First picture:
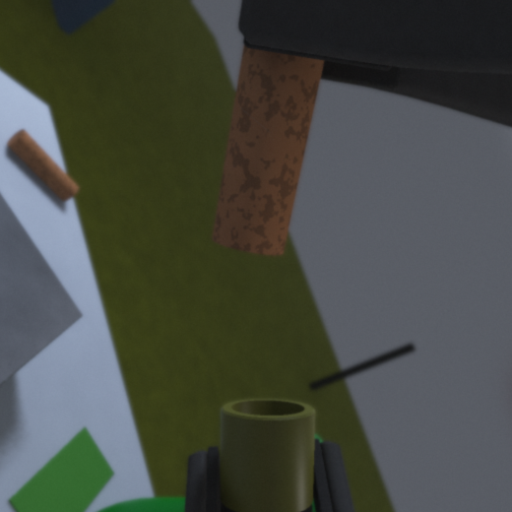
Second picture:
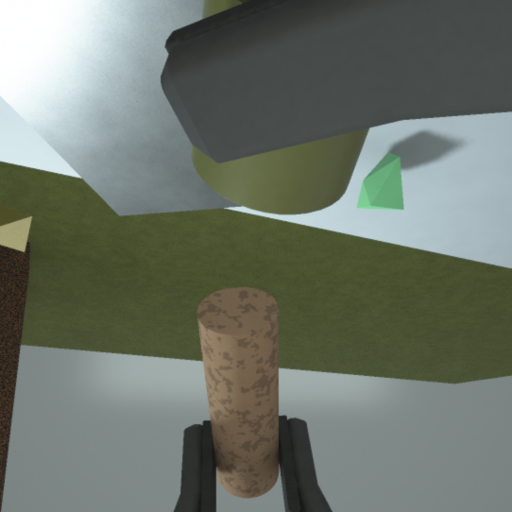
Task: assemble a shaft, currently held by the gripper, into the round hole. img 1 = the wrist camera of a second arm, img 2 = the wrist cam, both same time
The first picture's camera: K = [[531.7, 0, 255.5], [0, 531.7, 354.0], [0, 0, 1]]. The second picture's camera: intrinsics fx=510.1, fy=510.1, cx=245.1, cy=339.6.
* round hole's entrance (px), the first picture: (268, 407)
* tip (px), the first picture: (247, 245)
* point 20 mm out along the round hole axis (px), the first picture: (269, 308)
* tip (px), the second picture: (237, 309)
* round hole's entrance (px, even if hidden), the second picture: (270, 164)
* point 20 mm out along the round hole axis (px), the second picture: (245, 280)
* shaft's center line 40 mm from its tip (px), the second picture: (247, 453)
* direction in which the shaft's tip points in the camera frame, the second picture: [-0.04, -0.77, -0.63]
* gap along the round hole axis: 32 mm
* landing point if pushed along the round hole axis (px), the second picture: (274, 144)
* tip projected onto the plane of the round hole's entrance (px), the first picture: (245, 406)
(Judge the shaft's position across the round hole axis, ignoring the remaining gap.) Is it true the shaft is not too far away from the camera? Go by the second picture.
No
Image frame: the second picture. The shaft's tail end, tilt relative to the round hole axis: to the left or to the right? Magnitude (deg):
right, 13.0°
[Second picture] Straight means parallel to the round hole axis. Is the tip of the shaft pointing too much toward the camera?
No
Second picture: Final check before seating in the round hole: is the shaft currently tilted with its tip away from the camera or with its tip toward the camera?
It is tilted with its tip 11.6° away from the camera.
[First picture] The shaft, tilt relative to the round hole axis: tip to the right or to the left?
left
